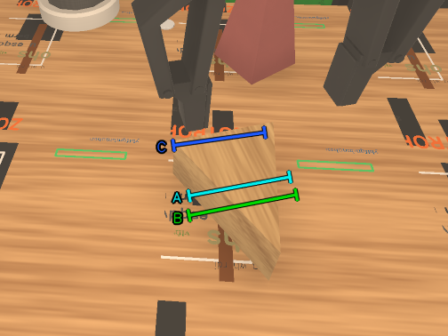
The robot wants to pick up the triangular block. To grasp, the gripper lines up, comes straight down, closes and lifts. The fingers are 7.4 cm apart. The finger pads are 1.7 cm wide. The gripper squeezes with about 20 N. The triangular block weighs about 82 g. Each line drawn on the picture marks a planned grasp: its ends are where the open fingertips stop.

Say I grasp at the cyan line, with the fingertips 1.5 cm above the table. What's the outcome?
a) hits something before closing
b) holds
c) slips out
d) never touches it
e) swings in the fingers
b
